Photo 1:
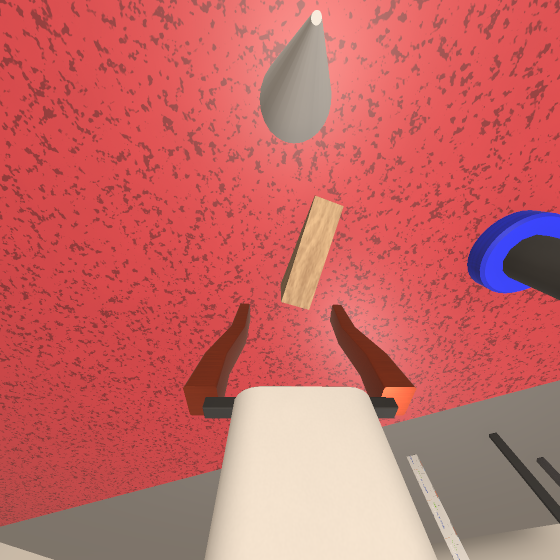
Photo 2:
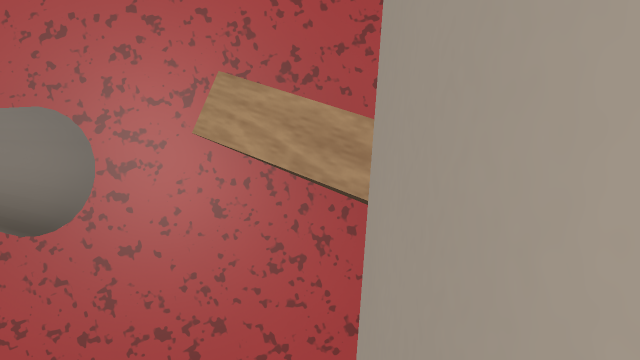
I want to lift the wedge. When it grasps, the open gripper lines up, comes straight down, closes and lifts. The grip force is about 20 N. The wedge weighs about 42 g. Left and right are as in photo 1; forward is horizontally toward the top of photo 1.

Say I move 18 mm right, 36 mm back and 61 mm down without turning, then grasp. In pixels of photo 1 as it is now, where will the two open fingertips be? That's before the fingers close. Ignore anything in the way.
(273, 307) and (330, 308)

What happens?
The fingers miss it, and close on air.
